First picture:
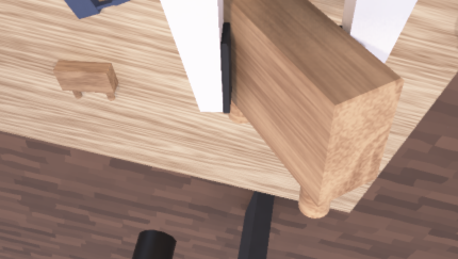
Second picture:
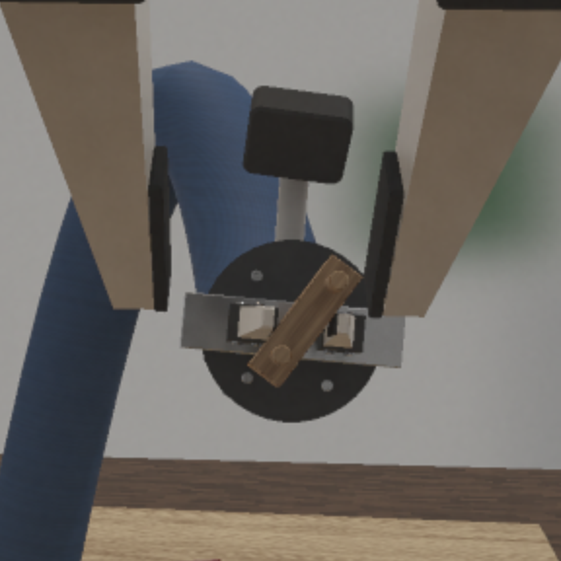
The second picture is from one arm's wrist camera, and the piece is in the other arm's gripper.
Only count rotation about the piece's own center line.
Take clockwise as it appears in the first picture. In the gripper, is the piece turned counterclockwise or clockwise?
counterclockwise
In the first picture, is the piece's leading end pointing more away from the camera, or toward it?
away
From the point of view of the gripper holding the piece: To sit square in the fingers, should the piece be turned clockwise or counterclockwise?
clockwise
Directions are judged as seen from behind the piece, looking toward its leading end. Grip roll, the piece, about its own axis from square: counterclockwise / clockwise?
counterclockwise
